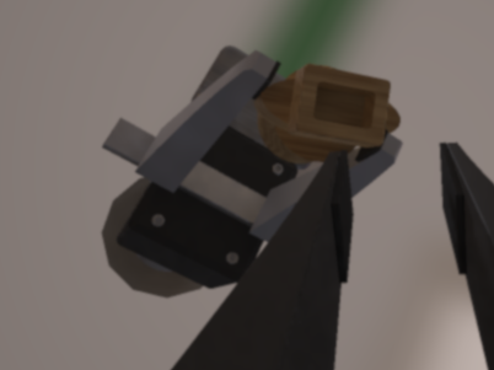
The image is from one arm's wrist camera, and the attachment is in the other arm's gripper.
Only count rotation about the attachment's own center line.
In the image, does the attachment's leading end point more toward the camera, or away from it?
toward
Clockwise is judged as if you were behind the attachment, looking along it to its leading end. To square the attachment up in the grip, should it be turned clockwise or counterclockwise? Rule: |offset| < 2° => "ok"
counterclockwise
